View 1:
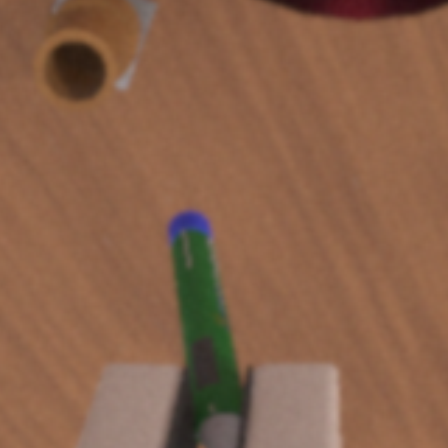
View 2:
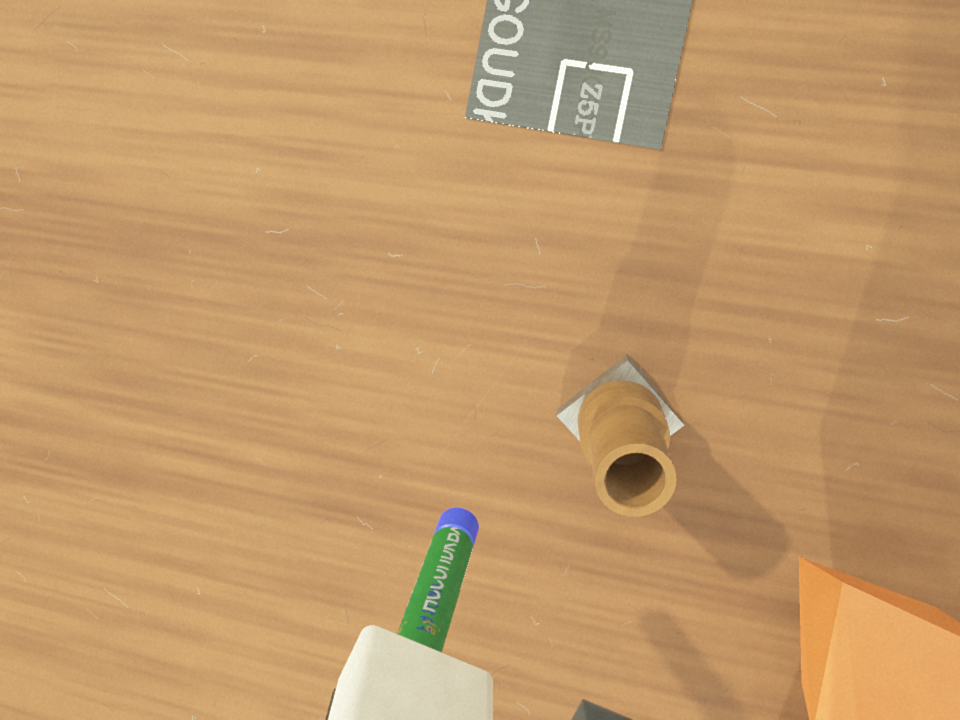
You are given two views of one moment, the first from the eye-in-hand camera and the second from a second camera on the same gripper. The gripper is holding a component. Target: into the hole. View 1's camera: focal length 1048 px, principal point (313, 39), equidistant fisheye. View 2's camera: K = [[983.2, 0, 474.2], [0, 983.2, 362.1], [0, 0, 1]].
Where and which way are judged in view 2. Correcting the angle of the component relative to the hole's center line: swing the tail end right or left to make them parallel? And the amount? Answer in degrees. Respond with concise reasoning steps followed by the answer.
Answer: Leading end at (459, 522)
30 mm back along its center line: (432, 604)
If it were straight, that would be at (451, 597)
The difference has a component of 19.9 px left
At about 5.06 px/mm, that's 19.9 / 5.06 = 3.9 mm
Its tail end leans asin(3.9 / 30) = 7° that way, so its leading end points right
Final answer: 7° right
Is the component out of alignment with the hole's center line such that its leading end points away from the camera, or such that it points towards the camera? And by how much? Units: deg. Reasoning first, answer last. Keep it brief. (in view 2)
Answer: Leading end at (459, 522)
30 mm back along its center line: (432, 604)
If it were straight, that would be at (451, 597)
The difference has a component of 7.9 px away from the camera
At about 4.41 px/mm, that's 7.9 / 4.41 = 1.8 mm
Its tail end leans asin(1.8 / 30) = 3° that way, so its leading end points towards the camera
Final answer: 3° towards
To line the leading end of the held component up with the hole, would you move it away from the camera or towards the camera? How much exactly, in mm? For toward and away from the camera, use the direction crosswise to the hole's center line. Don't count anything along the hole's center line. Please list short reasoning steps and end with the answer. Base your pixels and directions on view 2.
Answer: View 2: leading end at (459, 522), hole at (635, 480)
View 1: leading end at (188, 226), hole at (74, 71)
Let g be the gap along the axis, d the offset away from view 2's camera, and s the offset to the right in view 2
s ≈ -40.3 mm
In view 2 it looks 0.3 mm out along the axis: 0.45 g + 0.87 d + 0.17 s = 0.3
In view 1 it looks 18.0 mm out along the axis: 0.32 g - 0.83 d - 0.45 s = 18.0
Solving: g = 8.9 mm, d = 3.6 mm
Final answer: 3.6 mm towards
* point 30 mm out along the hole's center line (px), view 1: (50, 116)
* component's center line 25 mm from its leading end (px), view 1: (198, 288)
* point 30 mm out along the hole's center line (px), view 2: (652, 547)
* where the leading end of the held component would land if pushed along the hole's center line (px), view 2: (461, 503)
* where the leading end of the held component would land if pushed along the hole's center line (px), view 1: (190, 209)
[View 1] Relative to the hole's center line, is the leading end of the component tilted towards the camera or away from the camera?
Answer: towards
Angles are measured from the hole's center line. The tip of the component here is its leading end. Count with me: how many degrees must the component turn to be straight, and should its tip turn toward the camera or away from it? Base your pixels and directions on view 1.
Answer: 2 degrees, away from the camera.
